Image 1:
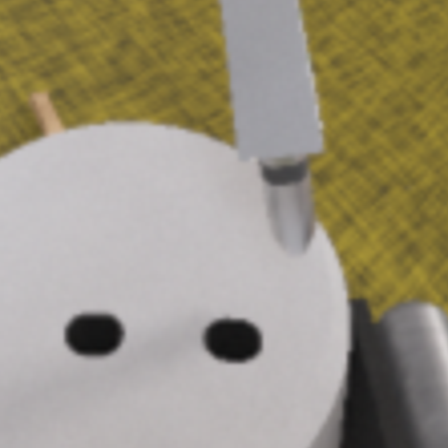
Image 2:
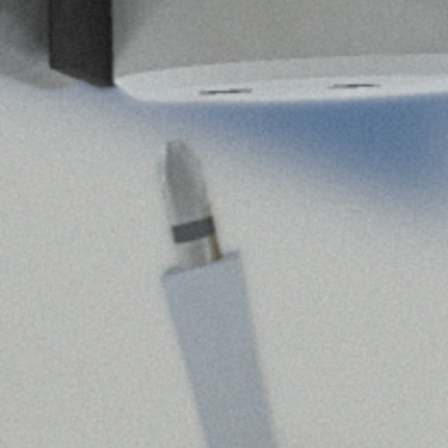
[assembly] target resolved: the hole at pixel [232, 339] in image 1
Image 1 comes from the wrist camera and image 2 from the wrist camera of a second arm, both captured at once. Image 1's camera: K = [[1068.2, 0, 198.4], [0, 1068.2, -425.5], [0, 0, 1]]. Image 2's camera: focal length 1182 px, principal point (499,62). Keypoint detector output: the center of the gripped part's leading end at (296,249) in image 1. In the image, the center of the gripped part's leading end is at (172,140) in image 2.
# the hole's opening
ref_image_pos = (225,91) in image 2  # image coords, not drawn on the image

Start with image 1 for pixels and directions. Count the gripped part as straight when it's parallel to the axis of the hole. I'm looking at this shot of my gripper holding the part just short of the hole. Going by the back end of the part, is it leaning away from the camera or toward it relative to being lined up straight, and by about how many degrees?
Away from the camera, 3°
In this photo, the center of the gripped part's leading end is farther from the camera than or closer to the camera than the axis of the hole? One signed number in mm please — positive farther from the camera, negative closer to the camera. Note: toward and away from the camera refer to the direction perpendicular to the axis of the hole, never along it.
6.7
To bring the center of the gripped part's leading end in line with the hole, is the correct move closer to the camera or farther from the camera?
Closer
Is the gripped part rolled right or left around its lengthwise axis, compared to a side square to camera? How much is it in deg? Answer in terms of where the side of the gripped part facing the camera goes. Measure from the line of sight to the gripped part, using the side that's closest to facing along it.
Left, 2 deg
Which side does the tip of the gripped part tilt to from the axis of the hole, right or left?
Right
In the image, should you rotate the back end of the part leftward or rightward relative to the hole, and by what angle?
Rightward, 11°
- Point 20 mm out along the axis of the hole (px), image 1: (242,168)
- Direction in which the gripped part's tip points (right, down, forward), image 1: [0.14, 0.98, 0.16]
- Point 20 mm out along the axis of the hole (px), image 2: (233,282)
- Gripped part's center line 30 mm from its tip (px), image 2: (234,403)
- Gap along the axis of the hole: 4.7 mm
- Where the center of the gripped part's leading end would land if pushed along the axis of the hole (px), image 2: (170,97)
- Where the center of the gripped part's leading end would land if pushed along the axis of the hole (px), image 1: (293,287)
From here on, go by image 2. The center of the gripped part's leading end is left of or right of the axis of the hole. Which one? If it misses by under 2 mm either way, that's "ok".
Left
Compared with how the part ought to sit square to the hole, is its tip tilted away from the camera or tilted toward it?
Toward it
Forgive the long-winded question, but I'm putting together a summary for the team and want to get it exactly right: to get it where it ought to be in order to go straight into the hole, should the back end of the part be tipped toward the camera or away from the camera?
Toward
